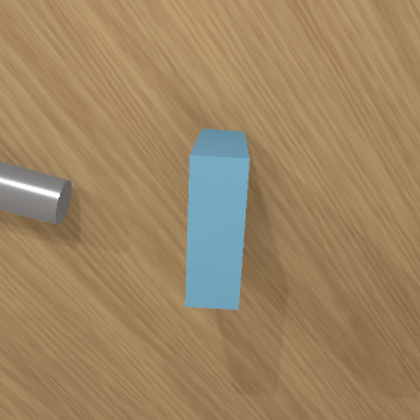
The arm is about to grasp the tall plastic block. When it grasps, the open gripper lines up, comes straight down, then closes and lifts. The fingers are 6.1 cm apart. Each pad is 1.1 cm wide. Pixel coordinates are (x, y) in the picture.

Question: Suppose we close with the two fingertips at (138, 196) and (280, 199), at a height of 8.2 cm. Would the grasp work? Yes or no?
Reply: Yes
